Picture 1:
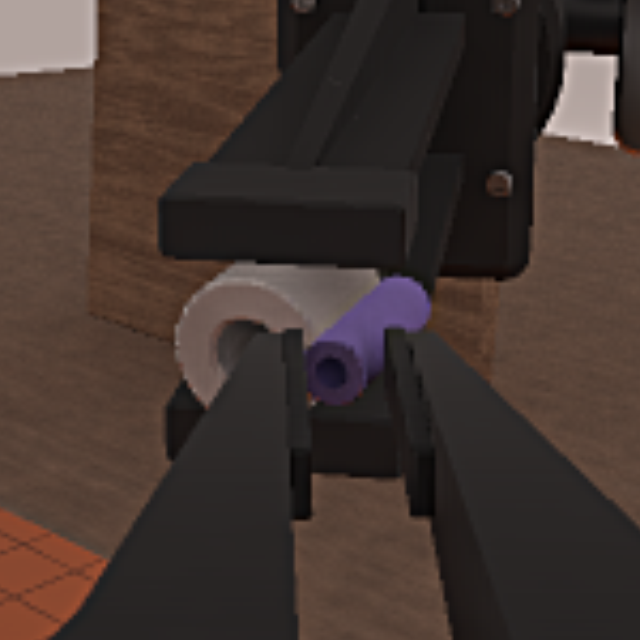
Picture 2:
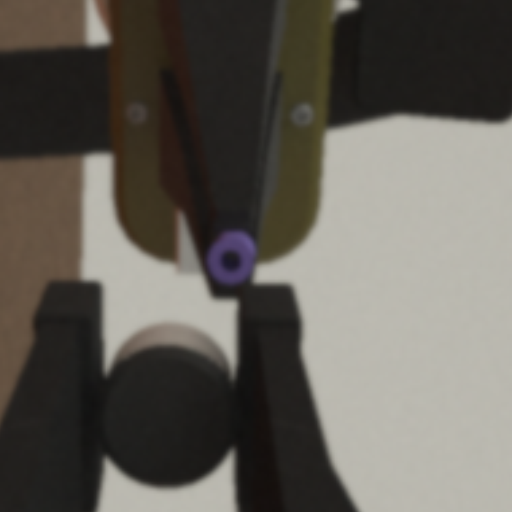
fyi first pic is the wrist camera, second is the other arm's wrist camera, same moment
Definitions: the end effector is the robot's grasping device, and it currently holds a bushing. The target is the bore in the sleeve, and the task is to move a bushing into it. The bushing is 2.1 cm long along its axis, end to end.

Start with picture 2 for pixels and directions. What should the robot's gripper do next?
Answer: Tilt the bushing's rear end 3.0 deg left, pivoting on its leading end. Move the bushing 8 mm left and 16 mm down in the image. Then slide it straight in.
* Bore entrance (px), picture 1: (247, 356)
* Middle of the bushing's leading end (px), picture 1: (400, 305)
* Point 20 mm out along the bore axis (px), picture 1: (165, 434)
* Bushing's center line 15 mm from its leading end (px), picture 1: (352, 353)
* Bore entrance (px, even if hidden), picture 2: (170, 384)
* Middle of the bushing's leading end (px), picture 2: (230, 260)
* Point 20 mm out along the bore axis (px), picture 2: (172, 361)
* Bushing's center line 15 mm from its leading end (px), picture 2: (233, 253)
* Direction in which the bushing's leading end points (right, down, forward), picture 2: [-0.03, 0.13, -0.99]
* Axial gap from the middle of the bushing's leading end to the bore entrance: 0 mm
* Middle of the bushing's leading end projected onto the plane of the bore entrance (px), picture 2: (230, 261)
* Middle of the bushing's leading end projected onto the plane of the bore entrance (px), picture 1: (401, 304)
